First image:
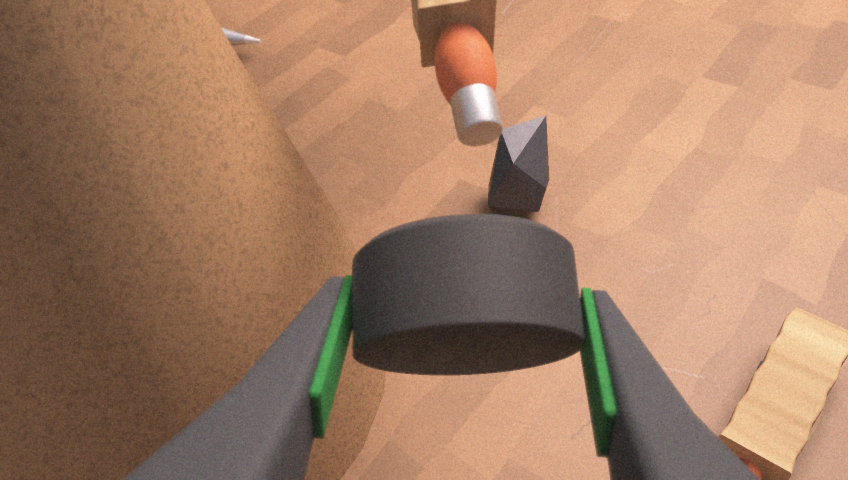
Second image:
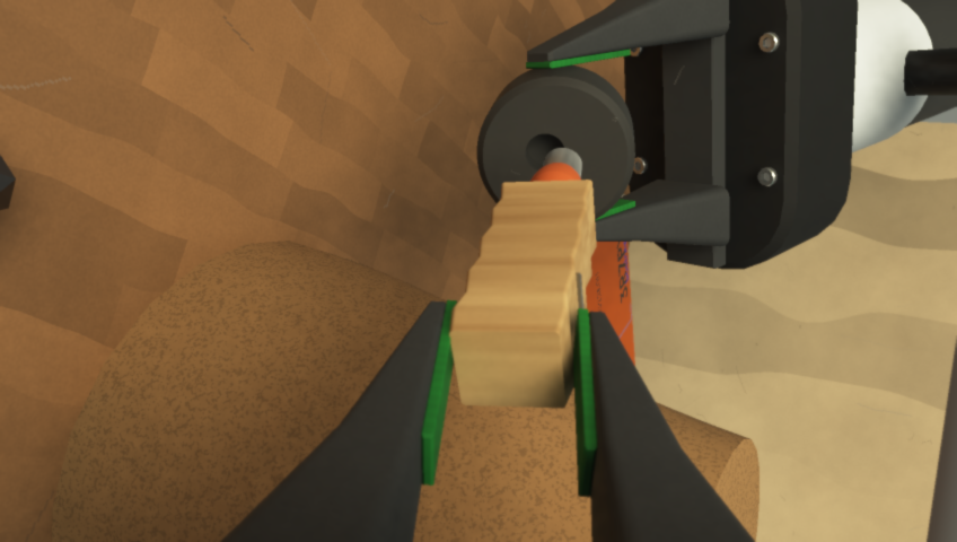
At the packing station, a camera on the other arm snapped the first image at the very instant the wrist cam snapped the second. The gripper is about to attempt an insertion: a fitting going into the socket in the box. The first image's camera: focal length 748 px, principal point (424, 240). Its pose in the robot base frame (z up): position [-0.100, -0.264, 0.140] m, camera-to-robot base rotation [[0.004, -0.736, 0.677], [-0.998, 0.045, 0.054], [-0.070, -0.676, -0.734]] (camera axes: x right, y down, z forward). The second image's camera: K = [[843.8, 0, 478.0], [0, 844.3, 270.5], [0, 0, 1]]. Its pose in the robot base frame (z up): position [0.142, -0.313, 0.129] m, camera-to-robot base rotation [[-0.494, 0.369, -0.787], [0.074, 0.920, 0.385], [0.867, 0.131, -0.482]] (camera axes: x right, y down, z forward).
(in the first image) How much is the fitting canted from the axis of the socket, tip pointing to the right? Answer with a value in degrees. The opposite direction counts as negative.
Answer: 8
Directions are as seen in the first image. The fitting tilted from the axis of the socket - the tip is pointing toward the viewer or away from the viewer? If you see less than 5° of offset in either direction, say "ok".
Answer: ok
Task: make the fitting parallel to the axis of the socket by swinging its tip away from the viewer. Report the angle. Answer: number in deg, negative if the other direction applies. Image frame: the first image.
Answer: 3
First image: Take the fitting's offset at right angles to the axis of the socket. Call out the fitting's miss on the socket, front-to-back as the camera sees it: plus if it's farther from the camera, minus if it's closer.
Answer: -5.0 mm
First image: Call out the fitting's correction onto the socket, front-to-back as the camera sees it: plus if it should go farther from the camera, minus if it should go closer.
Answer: +5.0 mm
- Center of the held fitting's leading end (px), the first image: (480, 134)
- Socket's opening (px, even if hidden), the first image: (469, 257)
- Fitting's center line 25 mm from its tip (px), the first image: (453, 18)
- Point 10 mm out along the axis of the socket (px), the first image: (466, 200)
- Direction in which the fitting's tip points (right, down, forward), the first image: [0.16, 0.89, -0.43]
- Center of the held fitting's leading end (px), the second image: (563, 165)
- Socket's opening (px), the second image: (545, 153)
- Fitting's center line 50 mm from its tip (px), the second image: (524, 307)
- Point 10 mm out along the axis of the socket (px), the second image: (541, 166)
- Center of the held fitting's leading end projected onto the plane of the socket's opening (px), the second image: (567, 138)
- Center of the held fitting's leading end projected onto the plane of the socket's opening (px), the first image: (488, 245)
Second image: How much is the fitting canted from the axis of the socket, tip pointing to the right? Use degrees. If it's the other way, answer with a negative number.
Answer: 2
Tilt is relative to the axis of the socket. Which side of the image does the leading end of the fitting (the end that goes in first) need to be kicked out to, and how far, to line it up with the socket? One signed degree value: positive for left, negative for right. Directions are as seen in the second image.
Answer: 2°
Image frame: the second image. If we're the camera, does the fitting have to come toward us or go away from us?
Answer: away from us
